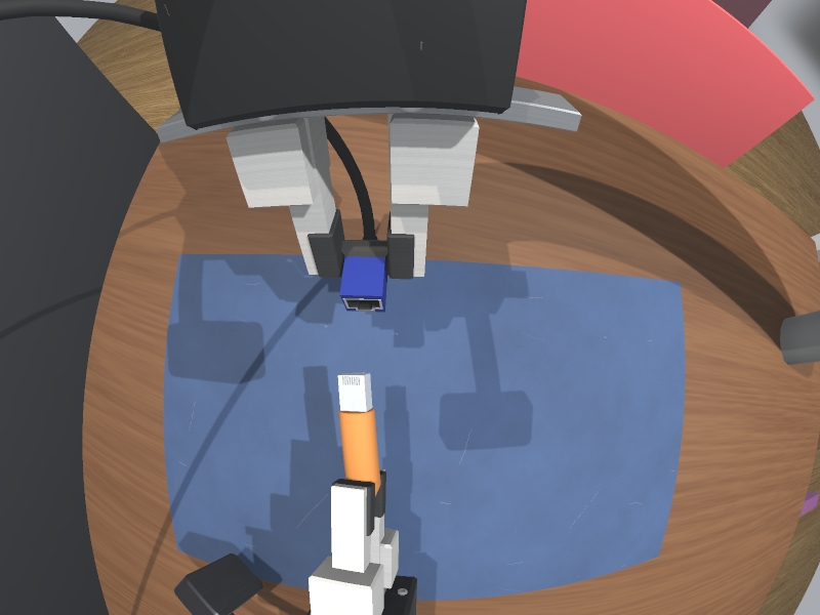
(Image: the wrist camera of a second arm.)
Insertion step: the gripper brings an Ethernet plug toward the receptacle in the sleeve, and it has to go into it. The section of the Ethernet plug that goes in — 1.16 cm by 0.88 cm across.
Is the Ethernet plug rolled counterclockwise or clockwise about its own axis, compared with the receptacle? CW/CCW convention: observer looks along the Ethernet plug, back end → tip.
counterclockwise
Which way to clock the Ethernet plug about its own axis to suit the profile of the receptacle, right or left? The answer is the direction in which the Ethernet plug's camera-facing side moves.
right
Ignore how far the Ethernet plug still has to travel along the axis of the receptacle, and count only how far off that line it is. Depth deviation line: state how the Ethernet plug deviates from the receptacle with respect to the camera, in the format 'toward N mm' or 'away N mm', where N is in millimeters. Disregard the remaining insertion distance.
away 20 mm
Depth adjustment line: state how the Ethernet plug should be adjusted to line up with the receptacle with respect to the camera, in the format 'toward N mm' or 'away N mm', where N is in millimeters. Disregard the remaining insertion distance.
toward 20 mm
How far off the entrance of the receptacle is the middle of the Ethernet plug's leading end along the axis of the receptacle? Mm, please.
23 mm
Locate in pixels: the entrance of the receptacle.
(363, 304)
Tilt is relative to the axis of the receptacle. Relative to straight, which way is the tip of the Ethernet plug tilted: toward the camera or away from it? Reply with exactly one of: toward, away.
toward
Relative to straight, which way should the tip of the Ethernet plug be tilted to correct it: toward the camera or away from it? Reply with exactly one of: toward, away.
away
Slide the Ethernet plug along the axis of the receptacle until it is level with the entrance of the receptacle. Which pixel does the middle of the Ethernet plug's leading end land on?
(358, 321)
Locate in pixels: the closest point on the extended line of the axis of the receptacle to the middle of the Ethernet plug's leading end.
(358, 363)
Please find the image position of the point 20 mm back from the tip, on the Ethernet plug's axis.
(357, 421)
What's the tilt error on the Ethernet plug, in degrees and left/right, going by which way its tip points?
7.7° left
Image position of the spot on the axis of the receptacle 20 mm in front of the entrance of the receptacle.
(359, 355)
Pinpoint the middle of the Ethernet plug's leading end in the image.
(354, 374)
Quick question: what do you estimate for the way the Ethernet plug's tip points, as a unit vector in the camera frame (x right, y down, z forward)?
[-0.05, -1.00, 0.08]
